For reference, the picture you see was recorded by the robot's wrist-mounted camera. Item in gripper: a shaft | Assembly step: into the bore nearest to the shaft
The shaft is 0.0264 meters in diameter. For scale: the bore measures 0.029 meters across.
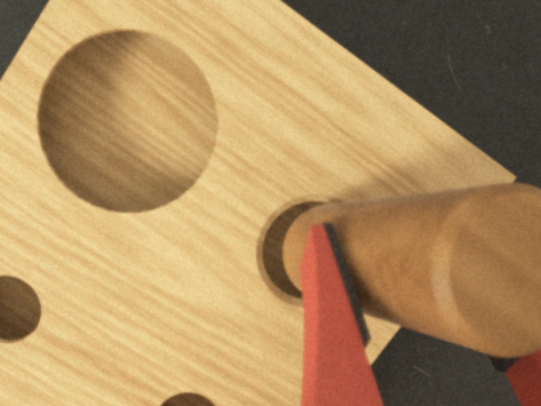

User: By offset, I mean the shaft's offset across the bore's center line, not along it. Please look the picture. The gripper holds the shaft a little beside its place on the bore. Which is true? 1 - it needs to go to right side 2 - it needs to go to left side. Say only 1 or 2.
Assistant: 2
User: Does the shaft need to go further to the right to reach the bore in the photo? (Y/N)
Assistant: N
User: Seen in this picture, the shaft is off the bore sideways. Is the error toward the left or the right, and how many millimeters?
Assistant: Toward the right, 3 mm
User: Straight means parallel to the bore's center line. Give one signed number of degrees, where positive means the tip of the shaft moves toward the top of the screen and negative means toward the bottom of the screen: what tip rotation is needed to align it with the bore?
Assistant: 8
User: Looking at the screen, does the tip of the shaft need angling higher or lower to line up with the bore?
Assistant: Higher
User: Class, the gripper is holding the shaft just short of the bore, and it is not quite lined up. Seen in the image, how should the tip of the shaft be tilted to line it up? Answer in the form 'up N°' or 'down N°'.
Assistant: up 8°
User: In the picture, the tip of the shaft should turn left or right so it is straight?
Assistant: right
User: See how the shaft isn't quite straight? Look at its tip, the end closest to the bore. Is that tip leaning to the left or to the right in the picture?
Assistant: Left
